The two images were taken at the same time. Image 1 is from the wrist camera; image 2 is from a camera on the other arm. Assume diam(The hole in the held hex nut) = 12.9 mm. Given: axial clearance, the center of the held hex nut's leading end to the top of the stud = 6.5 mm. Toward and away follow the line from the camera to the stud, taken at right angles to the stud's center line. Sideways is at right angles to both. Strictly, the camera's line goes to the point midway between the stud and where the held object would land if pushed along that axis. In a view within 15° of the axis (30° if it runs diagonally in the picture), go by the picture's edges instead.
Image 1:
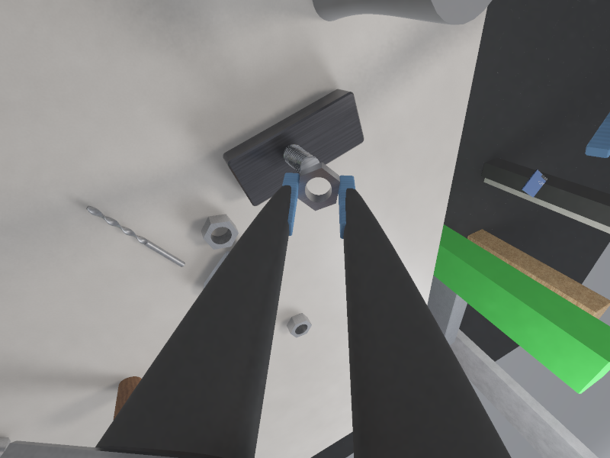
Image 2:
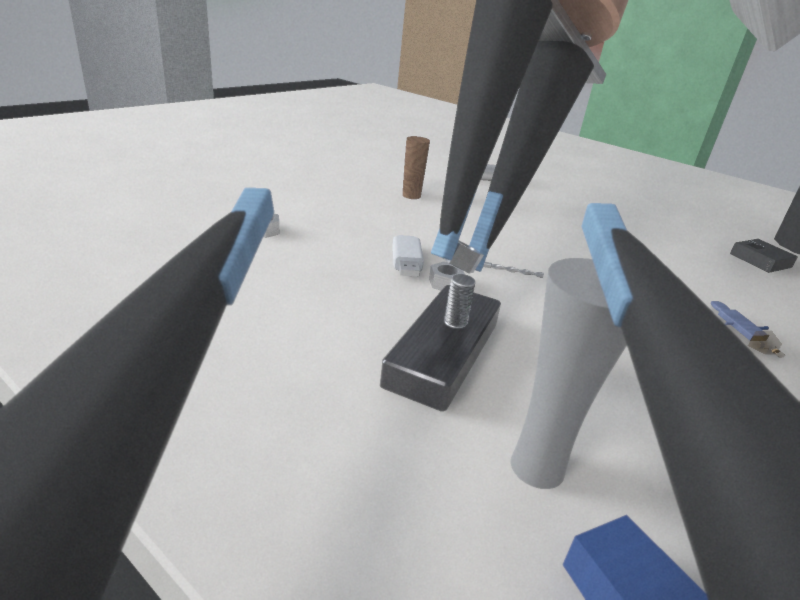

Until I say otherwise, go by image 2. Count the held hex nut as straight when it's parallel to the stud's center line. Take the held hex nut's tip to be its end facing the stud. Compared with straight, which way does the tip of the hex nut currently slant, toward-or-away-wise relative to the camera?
Toward the camera
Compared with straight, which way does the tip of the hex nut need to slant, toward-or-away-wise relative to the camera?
Away from the camera
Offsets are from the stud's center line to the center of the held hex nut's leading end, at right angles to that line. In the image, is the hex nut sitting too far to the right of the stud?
No
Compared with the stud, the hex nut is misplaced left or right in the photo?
Left
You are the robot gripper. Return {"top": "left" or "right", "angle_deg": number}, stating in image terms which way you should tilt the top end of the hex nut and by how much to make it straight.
{"top": "left", "angle_deg": 20}
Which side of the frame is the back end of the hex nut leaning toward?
Right
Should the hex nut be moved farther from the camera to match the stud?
No
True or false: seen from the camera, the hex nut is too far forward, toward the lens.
False
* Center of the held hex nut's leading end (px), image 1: (318, 183)
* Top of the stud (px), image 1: (310, 167)
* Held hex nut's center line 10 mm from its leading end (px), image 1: (318, 190)
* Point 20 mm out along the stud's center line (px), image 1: (328, 182)
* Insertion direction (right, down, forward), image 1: [-0.41, -0.50, 0.76]
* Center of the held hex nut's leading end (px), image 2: (453, 263)
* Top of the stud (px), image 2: (463, 279)
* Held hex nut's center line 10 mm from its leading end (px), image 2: (464, 244)
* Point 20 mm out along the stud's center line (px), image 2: (470, 241)
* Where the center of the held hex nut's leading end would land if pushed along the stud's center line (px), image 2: (451, 275)
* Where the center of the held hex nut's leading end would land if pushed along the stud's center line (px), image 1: (313, 178)
